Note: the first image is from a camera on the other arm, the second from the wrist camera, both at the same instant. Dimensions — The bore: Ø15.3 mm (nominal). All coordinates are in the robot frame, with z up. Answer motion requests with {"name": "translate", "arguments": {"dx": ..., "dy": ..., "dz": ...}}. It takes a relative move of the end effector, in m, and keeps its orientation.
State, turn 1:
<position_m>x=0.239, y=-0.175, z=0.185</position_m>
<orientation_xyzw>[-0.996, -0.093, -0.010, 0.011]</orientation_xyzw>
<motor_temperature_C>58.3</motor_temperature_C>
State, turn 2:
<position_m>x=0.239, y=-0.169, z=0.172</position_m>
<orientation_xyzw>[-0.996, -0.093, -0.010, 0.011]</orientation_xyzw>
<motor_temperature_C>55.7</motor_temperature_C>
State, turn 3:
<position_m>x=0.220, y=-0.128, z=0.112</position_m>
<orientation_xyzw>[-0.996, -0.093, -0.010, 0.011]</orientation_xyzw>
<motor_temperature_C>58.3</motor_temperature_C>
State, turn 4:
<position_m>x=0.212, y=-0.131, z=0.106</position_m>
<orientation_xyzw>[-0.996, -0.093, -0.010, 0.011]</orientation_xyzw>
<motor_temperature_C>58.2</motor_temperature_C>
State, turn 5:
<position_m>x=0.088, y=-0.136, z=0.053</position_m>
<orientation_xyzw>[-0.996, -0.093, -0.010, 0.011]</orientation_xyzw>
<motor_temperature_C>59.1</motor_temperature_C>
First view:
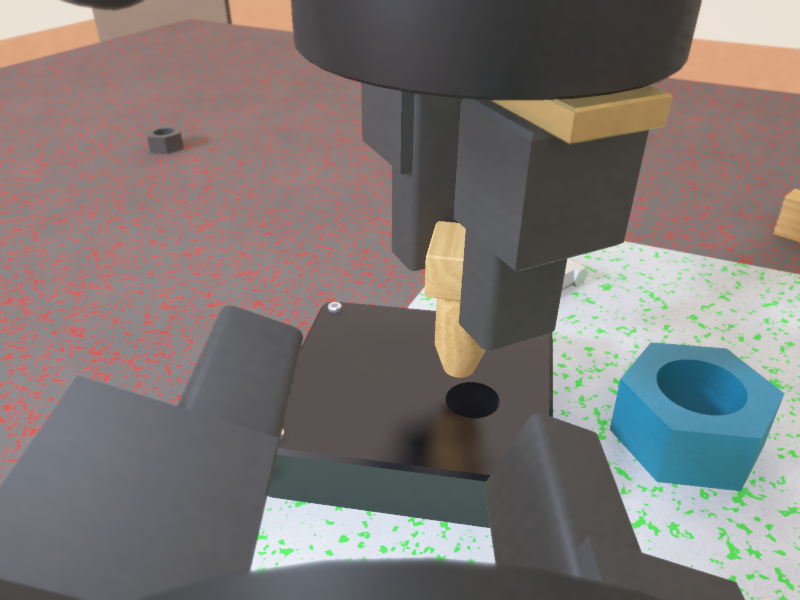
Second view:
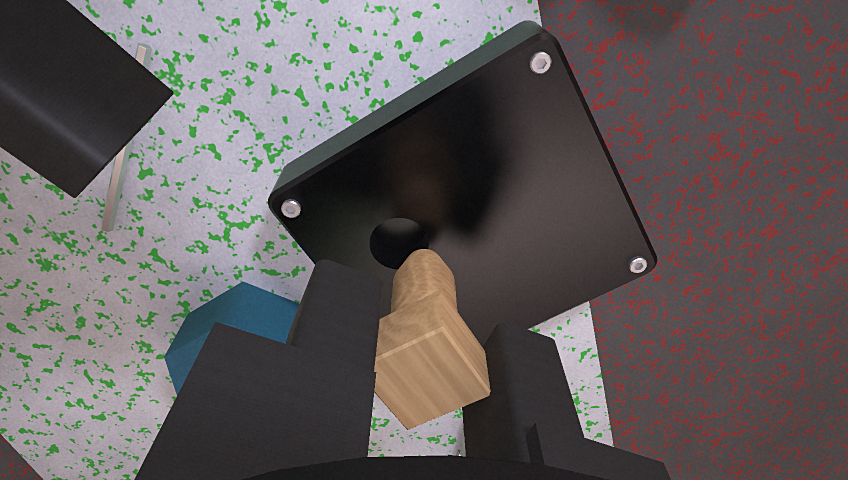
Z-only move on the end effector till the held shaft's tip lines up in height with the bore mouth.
{"name": "translate", "arguments": {"dx": 0.000, "dy": 0.000, "dz": -0.008}}

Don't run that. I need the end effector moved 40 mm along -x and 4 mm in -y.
{"name": "translate", "arguments": {"dx": -0.040, "dy": -0.004, "dz": 0.000}}

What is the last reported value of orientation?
[-0.996, -0.093, -0.010, 0.011]

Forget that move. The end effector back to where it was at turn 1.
{"name": "translate", "arguments": {"dx": 0.151, "dy": -0.039, "dz": 0.132}}
